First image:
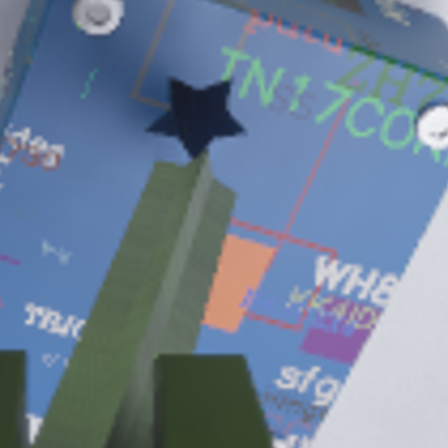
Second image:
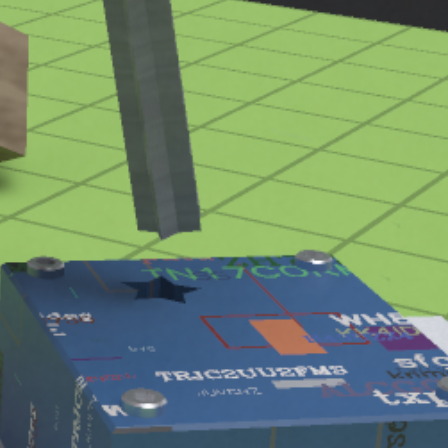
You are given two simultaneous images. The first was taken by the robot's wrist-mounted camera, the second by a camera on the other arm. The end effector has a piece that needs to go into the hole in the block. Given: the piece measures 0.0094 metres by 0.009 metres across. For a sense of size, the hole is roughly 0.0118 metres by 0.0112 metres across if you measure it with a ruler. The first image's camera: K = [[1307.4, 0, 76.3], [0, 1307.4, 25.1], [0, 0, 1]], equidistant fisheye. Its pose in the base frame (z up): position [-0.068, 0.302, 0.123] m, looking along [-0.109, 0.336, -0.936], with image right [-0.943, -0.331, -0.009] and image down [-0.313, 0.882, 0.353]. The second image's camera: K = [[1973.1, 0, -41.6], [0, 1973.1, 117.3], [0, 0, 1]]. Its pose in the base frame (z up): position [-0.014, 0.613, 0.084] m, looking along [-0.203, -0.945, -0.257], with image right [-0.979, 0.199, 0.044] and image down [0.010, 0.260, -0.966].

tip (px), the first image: [191, 188]
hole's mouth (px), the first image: [197, 117]
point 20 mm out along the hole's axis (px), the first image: [212, 200]
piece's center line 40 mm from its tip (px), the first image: [120, 388]
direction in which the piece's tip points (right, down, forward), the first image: [0.22, -0.29, 0.93]
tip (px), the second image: [172, 226]
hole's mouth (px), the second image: [160, 289]
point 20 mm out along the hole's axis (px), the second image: [170, 156]
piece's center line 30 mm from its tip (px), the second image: [143, 24]
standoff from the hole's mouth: 10.8 mm
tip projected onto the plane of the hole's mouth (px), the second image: [167, 298]
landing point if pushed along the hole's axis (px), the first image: [185, 144]
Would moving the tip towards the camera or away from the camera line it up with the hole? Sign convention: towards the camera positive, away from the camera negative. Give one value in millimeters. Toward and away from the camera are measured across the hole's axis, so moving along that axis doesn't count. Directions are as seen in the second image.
-3.5
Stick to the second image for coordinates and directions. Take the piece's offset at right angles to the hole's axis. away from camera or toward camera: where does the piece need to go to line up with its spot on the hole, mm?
away from camera, 3.5 mm
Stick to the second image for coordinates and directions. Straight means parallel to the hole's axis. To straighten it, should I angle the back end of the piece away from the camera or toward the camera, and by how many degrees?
Away from the camera, 4.9 degrees
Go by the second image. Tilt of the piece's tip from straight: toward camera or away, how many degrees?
Away, 4.9°
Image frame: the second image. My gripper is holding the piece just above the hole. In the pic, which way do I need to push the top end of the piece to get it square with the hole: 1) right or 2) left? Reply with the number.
1
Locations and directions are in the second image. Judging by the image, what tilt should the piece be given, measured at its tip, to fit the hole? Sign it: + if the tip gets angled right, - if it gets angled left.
-11.7°
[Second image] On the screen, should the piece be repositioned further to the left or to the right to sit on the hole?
It should be repositioned further to the left.
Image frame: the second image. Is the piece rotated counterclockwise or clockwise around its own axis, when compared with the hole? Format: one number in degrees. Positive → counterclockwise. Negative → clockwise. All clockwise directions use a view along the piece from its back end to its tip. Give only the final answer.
18.5
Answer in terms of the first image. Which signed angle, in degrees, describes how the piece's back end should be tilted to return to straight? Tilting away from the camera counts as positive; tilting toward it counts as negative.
+5.6°
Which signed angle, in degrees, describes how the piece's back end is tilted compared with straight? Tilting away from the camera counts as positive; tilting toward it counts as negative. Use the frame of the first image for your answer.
-5.6°
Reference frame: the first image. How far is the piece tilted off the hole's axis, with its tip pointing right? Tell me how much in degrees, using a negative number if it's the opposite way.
11.3
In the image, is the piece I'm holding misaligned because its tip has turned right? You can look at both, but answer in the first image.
Yes
